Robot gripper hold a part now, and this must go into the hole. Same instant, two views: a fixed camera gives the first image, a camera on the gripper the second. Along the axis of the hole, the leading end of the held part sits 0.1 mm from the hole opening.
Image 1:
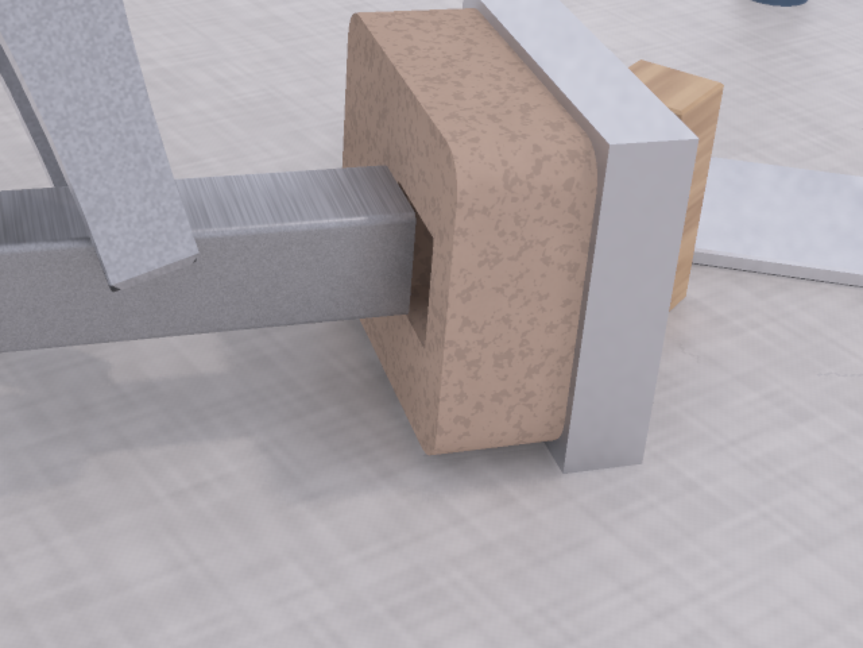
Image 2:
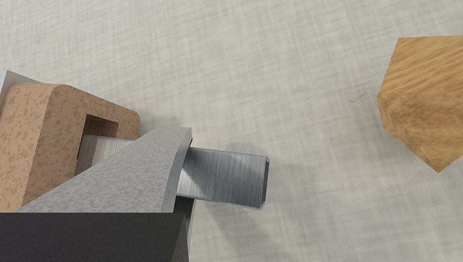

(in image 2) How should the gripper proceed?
Move the part 0.0089 m toward the top of the picture. Then push it straight in.
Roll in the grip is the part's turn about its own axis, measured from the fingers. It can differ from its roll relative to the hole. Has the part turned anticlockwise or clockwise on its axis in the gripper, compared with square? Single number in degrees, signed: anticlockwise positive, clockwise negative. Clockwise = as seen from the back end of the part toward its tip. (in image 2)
-30
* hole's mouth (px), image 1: [411, 264]
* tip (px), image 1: [396, 239]
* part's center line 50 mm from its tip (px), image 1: [106, 262]
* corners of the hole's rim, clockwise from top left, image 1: [398, 180], [433, 238], [424, 350], [391, 287]
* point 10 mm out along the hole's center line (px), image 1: [354, 269]
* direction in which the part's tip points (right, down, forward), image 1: [0.96, -0.09, 0.28]
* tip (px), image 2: [95, 157]
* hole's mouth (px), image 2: [99, 139]
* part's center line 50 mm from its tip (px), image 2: [188, 170]
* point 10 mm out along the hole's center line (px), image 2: [116, 141]
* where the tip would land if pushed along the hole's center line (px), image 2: [95, 156]
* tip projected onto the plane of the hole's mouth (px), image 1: [397, 238]
